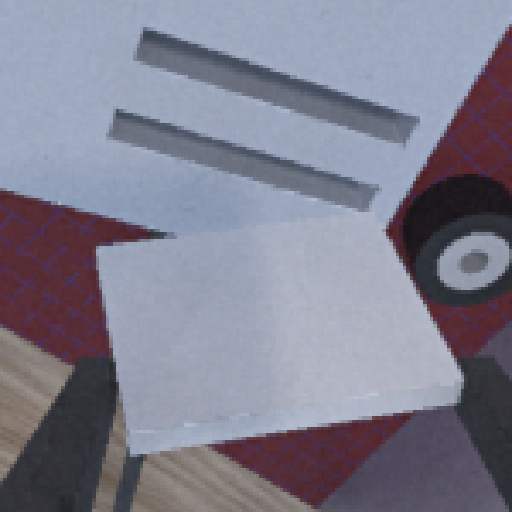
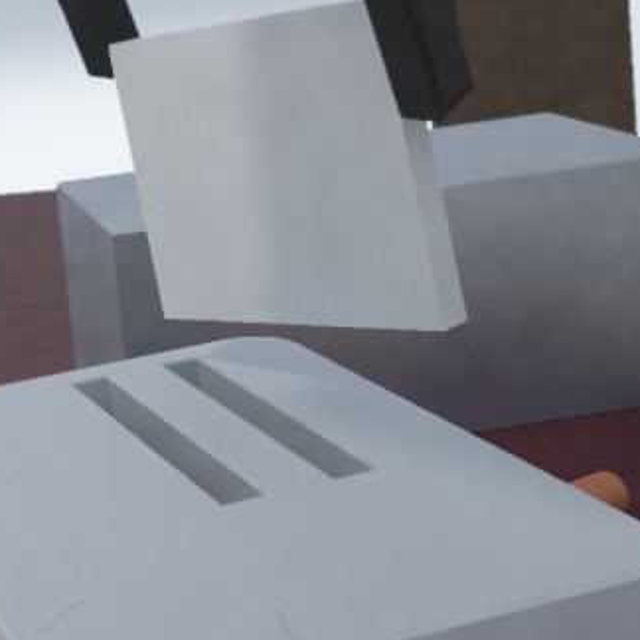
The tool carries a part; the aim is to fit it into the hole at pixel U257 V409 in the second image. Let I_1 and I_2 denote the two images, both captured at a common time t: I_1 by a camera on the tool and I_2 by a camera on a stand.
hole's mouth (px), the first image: x=248, y=164
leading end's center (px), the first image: x=236, y=239
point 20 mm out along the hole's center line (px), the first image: x=257, y=229
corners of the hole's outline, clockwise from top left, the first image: x=117, y=110, x=379, y=189, x=365, y=213, x=107, y=138
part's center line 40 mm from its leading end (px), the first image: x=291, y=394
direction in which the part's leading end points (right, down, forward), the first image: [-0.20, -0.68, 0.70]
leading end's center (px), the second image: x=302, y=320
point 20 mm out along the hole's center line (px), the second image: x=244, y=278
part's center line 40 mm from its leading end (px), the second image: x=247, y=54
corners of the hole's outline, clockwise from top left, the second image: x=162, y=363, x=196, y=356, x=377, y=467, x=334, y=477
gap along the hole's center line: 12 mm
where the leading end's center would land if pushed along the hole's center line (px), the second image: x=309, y=397
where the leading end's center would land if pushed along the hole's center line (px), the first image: x=232, y=201
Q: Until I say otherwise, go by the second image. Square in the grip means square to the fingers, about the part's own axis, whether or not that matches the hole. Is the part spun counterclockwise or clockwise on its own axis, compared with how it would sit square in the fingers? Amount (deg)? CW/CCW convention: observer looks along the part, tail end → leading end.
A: counterclockwise, 1°
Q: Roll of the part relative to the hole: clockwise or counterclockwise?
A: counterclockwise
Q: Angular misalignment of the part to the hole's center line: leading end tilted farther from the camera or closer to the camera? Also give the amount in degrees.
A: closer, 5°
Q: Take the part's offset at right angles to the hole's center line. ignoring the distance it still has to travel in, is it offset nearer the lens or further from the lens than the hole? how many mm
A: further from the lens, 4 mm
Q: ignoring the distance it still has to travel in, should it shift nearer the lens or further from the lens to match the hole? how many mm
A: nearer the lens, 4 mm
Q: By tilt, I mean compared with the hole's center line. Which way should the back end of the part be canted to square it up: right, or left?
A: It should be canted right.
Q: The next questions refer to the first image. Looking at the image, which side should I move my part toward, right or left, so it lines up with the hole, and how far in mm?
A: Right, 4 mm
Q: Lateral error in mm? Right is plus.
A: -4 mm
